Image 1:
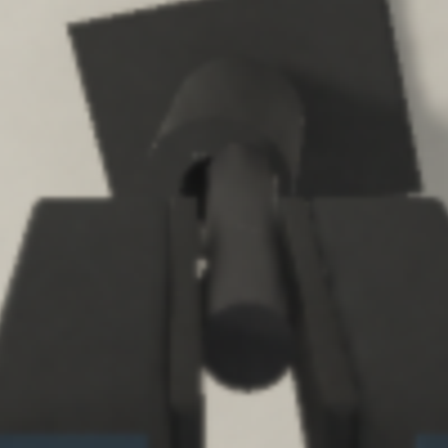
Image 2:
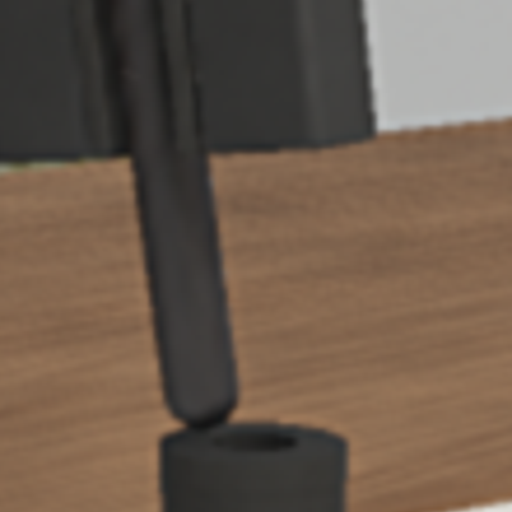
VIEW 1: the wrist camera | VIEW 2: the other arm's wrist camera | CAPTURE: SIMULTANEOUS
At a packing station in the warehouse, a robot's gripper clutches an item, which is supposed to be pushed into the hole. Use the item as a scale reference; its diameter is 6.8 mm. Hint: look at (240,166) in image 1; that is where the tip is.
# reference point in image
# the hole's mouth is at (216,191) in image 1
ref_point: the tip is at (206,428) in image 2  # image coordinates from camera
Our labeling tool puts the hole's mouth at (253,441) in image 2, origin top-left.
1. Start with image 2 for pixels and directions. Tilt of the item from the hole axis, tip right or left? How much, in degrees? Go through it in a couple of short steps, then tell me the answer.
Tip at (206,428)
30 mm back along its center line: (160,88)
If it were straight, that would be at (204,86)
The difference has a component of 43.7 px left
At about 11.86 px/mm, that's 43.7 / 11.86 = 3.7 mm
Its back end leans asin(3.7 / 30) = 7° that way, so its tip points right
Answer: Right, 7 degrees

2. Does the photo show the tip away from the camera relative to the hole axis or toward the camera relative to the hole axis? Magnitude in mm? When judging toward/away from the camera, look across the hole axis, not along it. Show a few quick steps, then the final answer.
Image 2: tip at (206,428), hole at (253,441)
Image 1: tip at (240,166), hole at (216,191)
Let g be the gap along the axis, d the offset away from image 2's camera, and s the offset to the right in image 2
s ≈ -4.2 mm
In image 2 it looks 1.1 mm out along the axis: 0.97 g + 0.22 d = 1.1
In image 1 it looks 1.7 mm across the axis (right is positive): 0.78 d - 0.62 s = 1.7
Solving: g = 1.4 mm, d = -1.2 mm
Answer: Toward, 1.2 mm
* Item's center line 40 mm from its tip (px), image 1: (245,303)
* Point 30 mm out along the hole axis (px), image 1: (179,312)
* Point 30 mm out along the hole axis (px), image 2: (253,103)
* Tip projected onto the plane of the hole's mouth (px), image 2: (206,444)
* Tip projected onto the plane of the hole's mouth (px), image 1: (241,162)

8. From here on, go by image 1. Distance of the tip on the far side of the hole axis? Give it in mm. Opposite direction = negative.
-4.0
